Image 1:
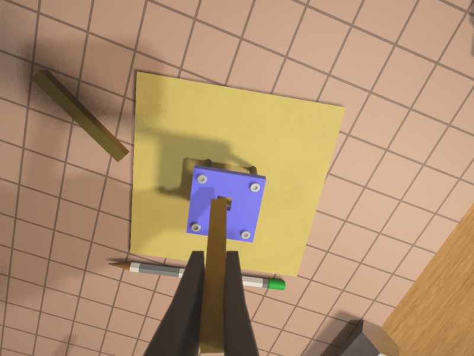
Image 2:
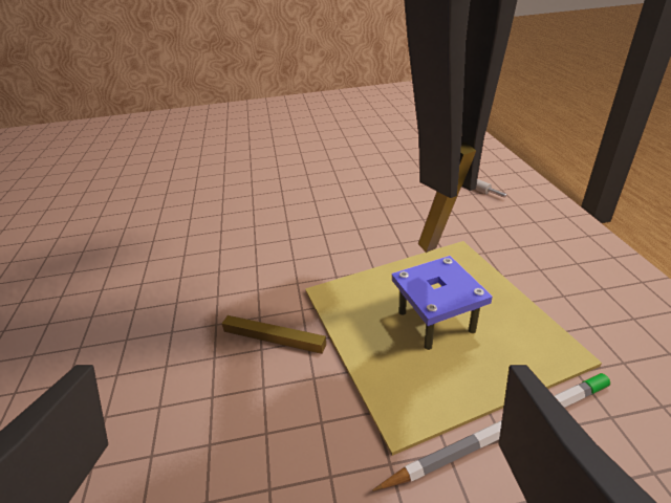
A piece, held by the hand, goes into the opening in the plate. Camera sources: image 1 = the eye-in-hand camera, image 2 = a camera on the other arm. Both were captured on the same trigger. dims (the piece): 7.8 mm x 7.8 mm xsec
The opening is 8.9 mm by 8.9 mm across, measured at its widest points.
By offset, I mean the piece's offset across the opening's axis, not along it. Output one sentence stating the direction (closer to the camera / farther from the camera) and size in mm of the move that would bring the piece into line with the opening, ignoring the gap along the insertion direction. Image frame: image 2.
Move it 6.3 mm closer to the camera.
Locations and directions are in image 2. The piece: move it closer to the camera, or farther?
Closer
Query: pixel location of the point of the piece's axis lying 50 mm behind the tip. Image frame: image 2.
[452, 178]
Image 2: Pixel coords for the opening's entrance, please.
[436, 282]
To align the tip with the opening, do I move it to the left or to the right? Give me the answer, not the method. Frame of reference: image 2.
right
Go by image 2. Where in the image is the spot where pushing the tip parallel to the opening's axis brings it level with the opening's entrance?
[424, 274]
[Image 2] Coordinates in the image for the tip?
[426, 246]
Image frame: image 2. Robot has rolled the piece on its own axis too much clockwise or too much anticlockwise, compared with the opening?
anticlockwise
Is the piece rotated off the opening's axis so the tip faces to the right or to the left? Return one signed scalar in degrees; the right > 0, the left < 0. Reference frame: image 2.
-12
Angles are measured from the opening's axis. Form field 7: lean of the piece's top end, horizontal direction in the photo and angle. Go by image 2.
Right, 12°
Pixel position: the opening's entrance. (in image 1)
[223, 203]
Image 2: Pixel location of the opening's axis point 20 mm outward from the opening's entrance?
[439, 255]
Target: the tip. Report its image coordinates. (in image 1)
[219, 204]
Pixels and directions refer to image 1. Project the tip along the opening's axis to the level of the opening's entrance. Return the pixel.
[221, 188]
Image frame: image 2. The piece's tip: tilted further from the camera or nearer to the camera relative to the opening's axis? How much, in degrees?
further, 10°
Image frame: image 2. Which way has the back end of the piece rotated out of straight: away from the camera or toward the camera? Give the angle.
Toward the camera, 10°
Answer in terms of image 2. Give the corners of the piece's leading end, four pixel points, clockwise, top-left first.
[417, 243], [427, 239], [436, 248], [425, 253]
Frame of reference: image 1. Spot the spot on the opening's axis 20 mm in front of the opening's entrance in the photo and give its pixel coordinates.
[221, 219]
